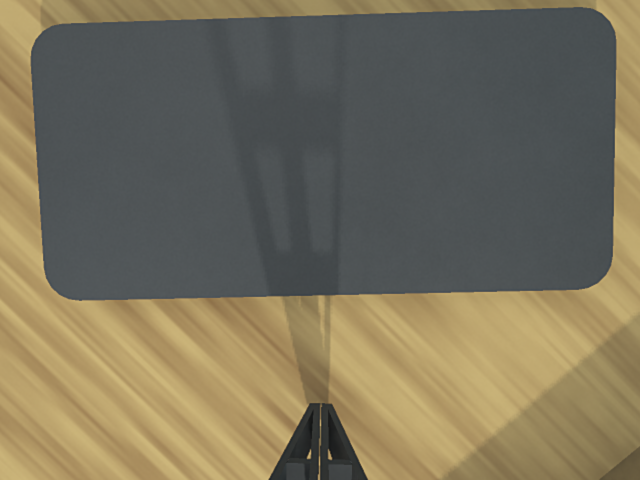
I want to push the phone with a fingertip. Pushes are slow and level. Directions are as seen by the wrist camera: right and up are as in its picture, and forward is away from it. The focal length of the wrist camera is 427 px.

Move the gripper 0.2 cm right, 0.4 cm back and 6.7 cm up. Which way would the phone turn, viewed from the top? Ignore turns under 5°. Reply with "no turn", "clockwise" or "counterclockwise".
no turn

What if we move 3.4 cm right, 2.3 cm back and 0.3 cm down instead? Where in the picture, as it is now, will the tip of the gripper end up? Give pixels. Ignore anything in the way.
(461, 474)

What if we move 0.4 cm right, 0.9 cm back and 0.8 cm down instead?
(336, 464)
